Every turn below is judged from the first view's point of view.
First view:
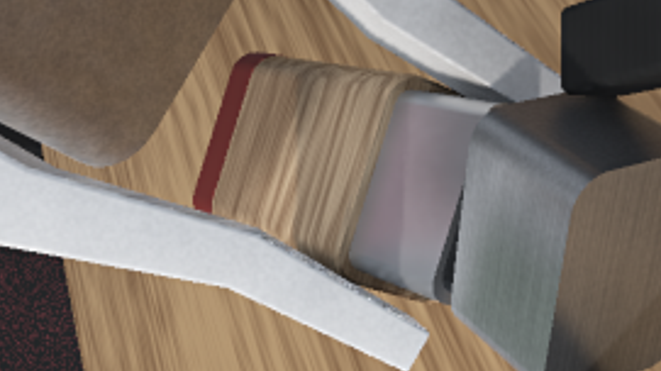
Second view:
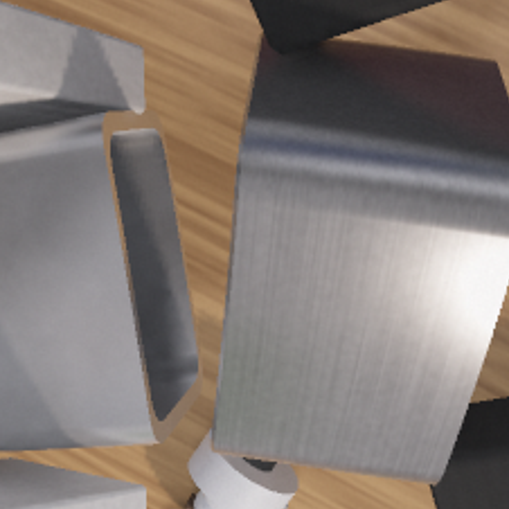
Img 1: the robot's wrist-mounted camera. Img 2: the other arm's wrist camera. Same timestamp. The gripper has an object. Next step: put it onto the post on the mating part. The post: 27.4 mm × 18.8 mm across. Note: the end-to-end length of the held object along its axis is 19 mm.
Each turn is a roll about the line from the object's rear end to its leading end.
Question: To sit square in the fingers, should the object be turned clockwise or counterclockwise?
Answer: clockwise
